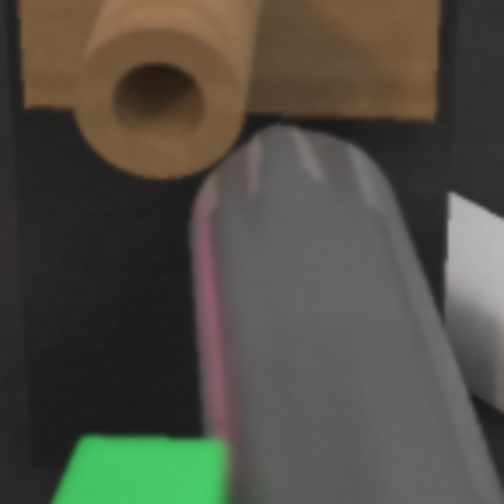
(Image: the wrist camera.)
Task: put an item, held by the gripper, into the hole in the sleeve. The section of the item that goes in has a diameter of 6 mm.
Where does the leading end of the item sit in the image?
[279, 155]
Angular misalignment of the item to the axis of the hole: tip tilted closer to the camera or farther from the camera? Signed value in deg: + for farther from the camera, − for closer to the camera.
11.1
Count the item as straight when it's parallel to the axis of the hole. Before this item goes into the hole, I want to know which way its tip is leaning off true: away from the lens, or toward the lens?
Away from the lens
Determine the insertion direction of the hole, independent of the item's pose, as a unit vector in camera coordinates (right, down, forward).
[0.04, -0.36, 0.93]
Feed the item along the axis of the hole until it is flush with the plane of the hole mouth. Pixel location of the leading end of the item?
[280, 144]
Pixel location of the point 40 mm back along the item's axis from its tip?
[338, 430]
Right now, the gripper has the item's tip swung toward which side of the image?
Left
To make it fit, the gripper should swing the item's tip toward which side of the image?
Right
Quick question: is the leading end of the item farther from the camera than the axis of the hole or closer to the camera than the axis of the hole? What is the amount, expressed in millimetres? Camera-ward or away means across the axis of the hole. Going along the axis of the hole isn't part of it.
Farther, 1.6 mm
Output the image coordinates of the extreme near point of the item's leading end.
[284, 125]
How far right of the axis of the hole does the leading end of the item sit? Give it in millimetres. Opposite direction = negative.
9.7
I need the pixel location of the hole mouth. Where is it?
[158, 103]
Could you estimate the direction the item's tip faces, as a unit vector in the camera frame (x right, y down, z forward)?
[-0.10, -0.19, 0.98]
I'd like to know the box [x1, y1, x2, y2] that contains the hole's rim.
[112, 62, 205, 144]
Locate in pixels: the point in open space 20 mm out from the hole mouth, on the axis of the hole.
[120, 256]
